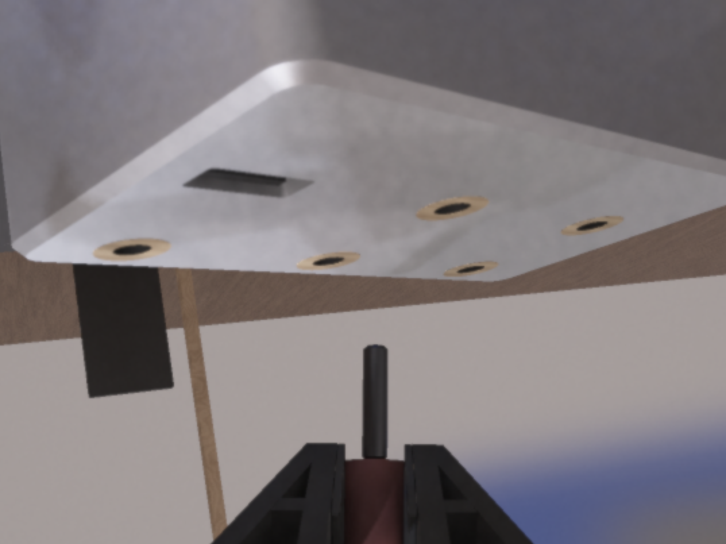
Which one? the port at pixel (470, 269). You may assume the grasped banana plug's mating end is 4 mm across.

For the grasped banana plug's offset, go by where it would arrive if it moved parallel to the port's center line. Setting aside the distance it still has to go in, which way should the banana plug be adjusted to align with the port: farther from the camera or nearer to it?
Nearer
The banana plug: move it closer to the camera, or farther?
Closer
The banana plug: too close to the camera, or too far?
Too far
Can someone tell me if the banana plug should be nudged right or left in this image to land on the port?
It should be nudged right.
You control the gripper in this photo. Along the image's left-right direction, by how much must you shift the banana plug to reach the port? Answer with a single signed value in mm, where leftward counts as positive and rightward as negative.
-16.7 mm
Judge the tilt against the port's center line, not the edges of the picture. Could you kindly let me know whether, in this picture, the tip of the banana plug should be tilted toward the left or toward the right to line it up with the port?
The tip should be tilted toward the left.
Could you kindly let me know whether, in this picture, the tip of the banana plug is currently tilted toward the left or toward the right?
The tip is tilted toward the right.
